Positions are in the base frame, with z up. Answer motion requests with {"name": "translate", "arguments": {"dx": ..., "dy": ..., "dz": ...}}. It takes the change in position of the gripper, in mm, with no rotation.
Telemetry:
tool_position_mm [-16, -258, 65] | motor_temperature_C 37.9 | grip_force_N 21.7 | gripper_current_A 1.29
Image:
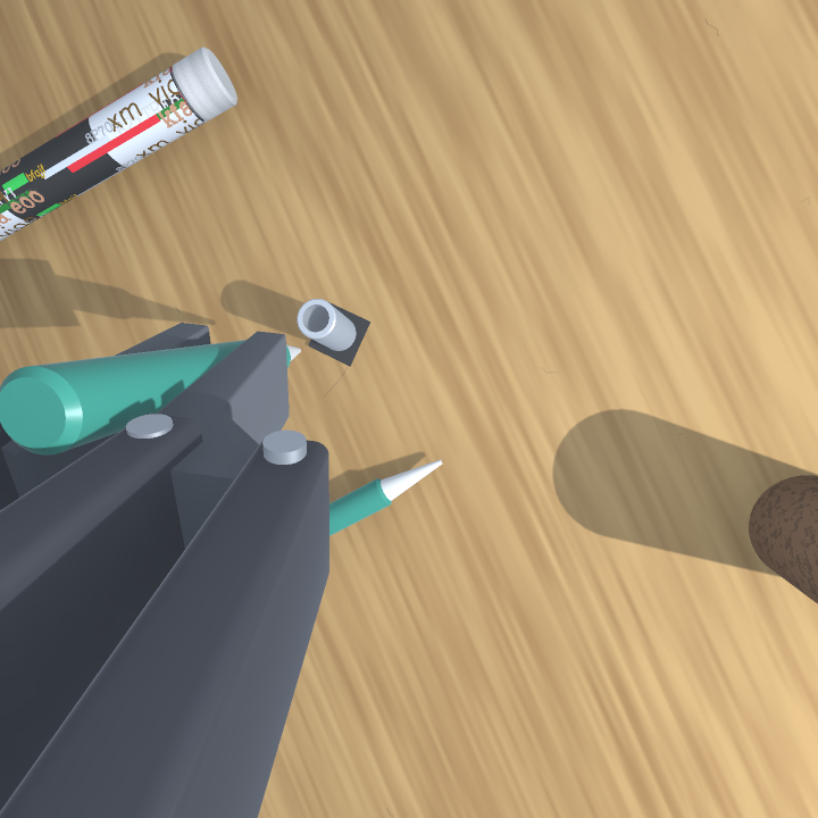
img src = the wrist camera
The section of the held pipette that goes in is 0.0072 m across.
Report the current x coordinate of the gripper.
-16
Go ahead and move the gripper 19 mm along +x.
{"name": "translate", "arguments": {"dx": 19, "dy": 0, "dz": 0}}
